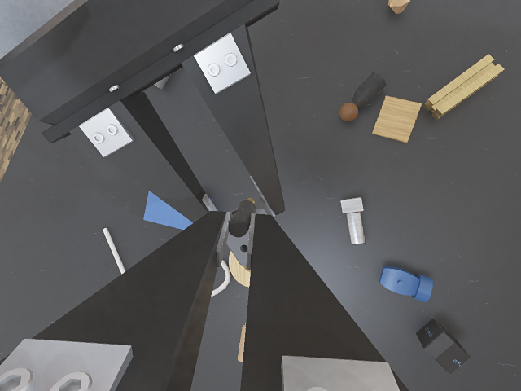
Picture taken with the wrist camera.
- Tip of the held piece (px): [250, 201]
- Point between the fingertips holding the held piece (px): [240, 219]
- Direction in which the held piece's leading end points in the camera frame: [0.13, -0.33, 0.94]
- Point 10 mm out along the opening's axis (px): [242, 259]
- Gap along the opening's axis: 10.0 mm
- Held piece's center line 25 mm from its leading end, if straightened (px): [245, 228]
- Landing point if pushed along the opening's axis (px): [251, 193]
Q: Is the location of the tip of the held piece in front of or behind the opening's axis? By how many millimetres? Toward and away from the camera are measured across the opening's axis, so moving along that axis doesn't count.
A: In front, 33.0 mm
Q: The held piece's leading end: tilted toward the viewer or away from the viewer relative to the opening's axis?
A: Away
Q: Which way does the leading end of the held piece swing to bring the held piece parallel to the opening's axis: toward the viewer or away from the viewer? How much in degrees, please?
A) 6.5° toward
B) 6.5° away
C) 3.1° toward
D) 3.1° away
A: C
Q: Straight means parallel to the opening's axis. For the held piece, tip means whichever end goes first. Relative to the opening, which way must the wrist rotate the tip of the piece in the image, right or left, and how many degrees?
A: Left, 5.8 degrees
